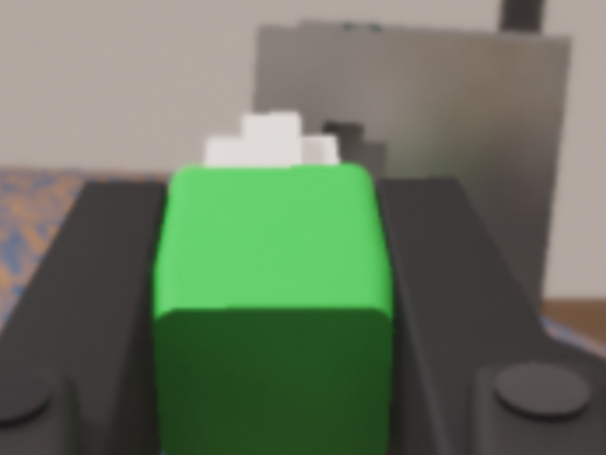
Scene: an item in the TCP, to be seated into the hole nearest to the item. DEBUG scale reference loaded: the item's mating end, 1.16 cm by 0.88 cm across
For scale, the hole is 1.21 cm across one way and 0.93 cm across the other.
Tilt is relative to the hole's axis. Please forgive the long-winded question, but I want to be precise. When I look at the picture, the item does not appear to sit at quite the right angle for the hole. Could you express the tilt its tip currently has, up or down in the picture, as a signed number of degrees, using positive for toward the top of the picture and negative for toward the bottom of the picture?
+18°

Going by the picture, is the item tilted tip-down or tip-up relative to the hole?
tip-up

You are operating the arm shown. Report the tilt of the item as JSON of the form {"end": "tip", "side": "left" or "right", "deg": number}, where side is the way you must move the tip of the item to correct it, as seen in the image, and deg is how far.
{"end": "tip", "side": "right", "deg": 11}

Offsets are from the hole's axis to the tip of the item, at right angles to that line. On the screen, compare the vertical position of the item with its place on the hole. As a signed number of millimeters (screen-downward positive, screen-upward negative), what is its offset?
-3.0 mm

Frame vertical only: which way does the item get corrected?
Toward the bottom
